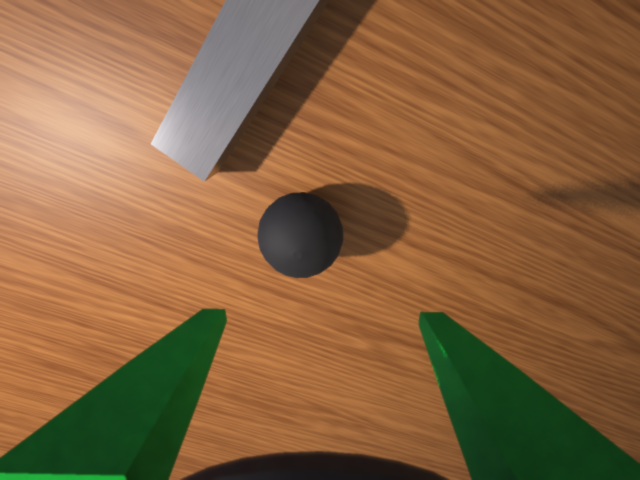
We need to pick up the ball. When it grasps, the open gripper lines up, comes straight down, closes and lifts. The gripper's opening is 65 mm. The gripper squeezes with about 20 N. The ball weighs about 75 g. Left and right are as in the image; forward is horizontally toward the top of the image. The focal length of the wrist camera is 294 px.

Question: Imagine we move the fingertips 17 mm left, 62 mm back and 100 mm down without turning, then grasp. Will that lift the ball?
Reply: No.

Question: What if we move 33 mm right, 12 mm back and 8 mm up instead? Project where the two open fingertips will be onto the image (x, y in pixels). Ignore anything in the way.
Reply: (322, 359) and (521, 363)

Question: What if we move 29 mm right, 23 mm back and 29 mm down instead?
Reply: (315, 314) and (457, 316)

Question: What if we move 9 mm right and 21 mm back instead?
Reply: (258, 360) and (435, 363)

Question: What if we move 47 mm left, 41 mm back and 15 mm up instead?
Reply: (94, 433) and (279, 436)
